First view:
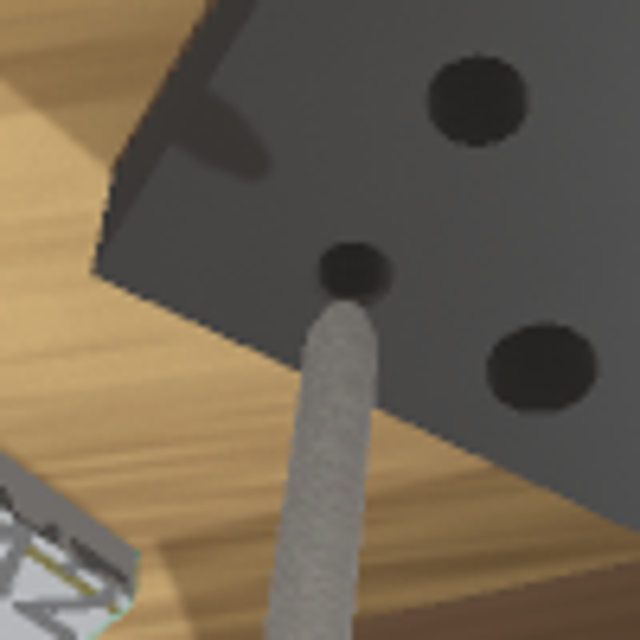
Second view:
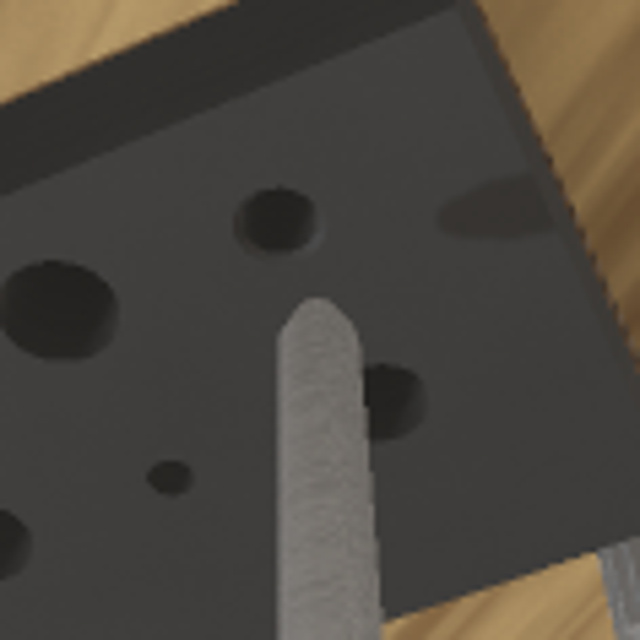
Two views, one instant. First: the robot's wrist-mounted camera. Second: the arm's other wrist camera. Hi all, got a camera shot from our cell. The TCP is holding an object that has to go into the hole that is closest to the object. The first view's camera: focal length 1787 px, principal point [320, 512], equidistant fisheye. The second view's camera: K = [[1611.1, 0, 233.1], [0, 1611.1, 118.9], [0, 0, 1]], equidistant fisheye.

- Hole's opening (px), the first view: [351, 274]
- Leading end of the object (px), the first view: [345, 318]
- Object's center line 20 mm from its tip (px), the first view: [325, 485]
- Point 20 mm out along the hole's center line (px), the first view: [350, 417]
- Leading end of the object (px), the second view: [317, 319]
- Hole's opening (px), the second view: [280, 225]
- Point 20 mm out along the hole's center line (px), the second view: [280, 384]
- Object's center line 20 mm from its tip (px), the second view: [324, 486]
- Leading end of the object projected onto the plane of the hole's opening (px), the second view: [314, 238]
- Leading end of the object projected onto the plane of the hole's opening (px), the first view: [346, 246]

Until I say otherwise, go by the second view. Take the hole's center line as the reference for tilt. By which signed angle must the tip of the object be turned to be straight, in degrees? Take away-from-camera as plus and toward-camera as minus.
-4°

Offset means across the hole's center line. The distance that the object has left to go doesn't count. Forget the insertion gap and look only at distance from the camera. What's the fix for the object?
Move it toward the camera.

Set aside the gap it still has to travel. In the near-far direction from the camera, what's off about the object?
It's too far from the camera.

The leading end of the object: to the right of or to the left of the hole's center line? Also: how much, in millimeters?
2.7 mm right

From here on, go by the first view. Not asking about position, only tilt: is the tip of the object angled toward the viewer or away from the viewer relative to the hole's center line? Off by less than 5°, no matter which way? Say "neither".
neither
